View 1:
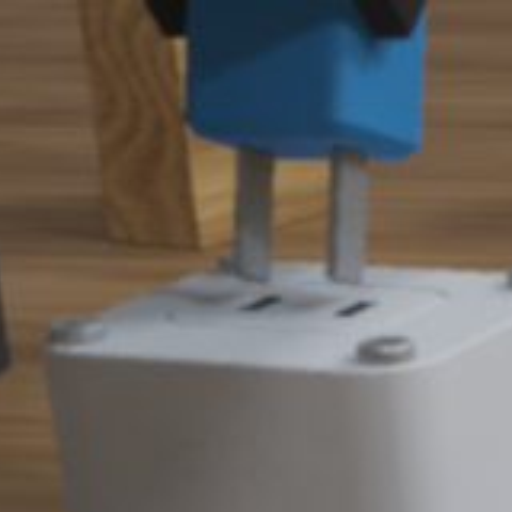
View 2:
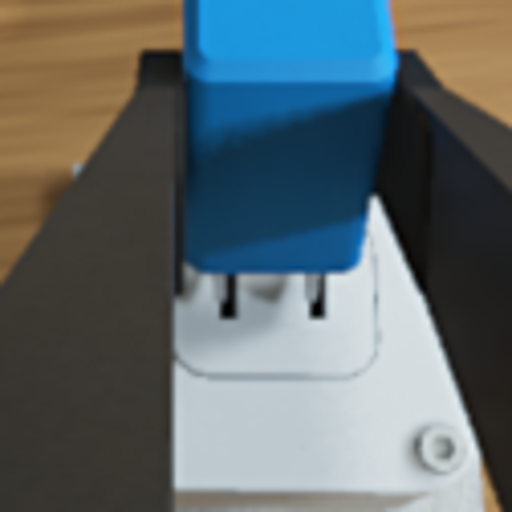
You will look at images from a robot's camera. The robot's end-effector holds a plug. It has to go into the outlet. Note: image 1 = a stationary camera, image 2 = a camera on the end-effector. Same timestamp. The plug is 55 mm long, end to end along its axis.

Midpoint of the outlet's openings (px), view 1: [307, 306]
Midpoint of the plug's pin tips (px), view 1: [297, 282]
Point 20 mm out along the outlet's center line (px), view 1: [288, 138]
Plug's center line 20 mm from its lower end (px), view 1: [303, 113]
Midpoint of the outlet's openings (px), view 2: [272, 292]
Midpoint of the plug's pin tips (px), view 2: [264, 283]
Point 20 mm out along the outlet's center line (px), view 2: [287, 256]
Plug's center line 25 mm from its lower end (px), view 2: [273, 172]
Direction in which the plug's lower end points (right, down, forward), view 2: [0.00, 0.68, 0.74]
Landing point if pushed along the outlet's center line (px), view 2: [262, 288]
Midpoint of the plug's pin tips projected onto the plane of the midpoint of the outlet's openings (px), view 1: [300, 304]
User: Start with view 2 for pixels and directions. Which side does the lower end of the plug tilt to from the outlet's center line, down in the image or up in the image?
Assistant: Down
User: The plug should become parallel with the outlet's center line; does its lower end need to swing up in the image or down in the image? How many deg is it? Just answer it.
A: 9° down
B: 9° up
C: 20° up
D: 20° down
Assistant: C
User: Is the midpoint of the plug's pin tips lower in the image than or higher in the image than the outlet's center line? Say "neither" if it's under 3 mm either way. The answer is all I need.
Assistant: neither
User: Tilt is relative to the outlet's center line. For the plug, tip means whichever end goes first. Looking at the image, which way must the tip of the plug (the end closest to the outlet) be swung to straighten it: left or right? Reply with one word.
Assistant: left
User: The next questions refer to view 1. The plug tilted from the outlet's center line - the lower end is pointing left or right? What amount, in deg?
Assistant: 9° left
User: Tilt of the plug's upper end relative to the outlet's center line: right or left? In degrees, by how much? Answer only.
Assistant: 9° right
